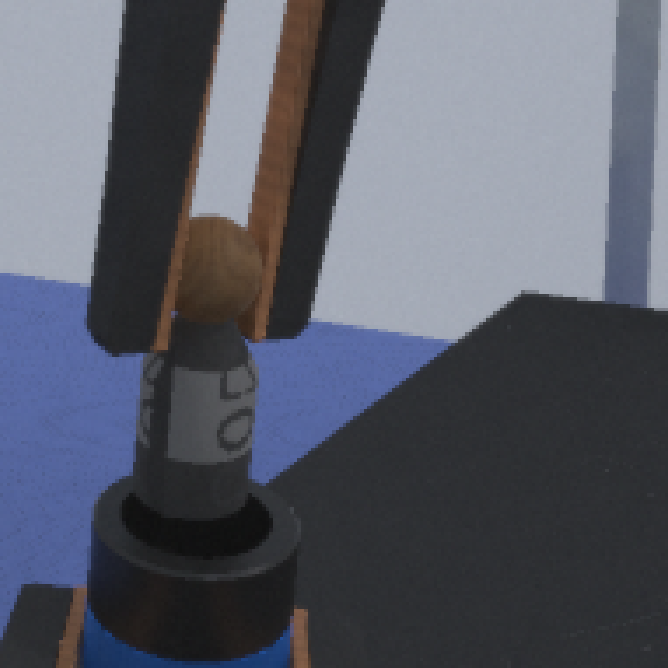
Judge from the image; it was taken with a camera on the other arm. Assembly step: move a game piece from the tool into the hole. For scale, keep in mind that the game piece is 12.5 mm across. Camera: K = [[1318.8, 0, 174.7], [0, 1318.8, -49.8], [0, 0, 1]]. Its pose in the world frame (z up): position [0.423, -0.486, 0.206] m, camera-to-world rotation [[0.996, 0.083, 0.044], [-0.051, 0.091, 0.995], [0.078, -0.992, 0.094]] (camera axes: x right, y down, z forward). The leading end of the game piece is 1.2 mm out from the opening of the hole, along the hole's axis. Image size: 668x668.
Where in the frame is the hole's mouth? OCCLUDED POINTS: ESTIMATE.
x=196, y=515

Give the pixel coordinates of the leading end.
x=189, y=492

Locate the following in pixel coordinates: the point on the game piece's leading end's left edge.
x=136, y=486

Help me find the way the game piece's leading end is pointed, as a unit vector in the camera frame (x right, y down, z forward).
[-0.08, 0.99, 0.12]

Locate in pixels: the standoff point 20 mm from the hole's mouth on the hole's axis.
x=210, y=332

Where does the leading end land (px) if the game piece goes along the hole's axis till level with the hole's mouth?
x=188, y=502

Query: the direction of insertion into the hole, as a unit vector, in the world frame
[0.01, 0.20, -0.98]

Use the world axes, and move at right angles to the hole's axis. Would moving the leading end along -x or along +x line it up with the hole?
+x

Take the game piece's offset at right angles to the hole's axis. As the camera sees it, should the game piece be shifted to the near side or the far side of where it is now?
the near side

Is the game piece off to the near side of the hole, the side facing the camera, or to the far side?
far

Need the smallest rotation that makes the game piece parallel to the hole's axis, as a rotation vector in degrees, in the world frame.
[-1, 0, 0]
